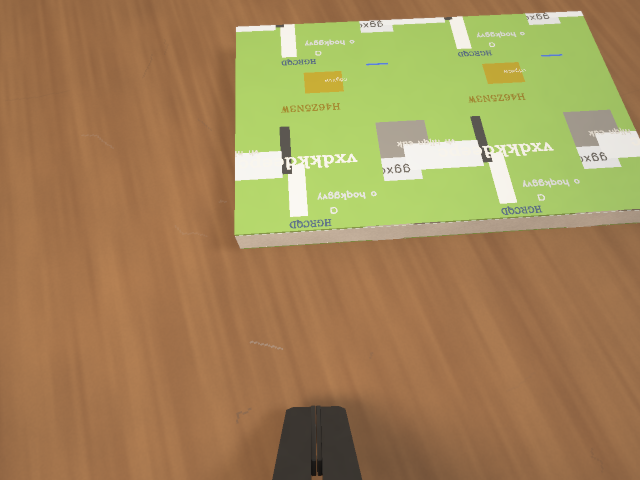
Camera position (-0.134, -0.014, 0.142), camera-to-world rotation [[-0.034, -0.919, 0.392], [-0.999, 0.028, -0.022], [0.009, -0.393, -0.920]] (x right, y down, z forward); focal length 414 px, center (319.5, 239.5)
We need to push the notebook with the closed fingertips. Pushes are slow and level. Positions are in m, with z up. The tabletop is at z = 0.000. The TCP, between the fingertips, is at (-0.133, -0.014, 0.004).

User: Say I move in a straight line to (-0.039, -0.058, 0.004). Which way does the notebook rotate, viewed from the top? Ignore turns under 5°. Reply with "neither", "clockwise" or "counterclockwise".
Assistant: neither

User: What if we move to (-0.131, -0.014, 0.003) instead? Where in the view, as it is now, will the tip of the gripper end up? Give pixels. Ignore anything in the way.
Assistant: (313, 405)

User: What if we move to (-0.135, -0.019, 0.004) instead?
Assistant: (330, 419)

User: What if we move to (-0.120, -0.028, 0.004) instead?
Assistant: (358, 365)
